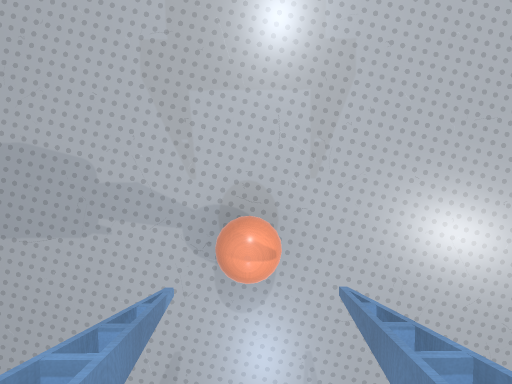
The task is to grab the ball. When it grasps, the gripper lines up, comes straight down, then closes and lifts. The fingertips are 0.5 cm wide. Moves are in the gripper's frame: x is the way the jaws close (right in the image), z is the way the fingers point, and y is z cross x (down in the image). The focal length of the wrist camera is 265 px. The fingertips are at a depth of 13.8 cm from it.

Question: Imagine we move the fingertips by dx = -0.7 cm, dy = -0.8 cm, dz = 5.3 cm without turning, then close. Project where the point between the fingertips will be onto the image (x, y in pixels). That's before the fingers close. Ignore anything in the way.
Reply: [246, 248]

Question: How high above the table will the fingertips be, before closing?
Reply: 2.3 cm

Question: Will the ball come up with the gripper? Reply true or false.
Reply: true

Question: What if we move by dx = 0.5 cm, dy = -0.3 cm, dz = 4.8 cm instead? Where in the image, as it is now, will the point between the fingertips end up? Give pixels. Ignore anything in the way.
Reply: [263, 257]

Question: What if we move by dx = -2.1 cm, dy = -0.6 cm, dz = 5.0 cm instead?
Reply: [226, 252]
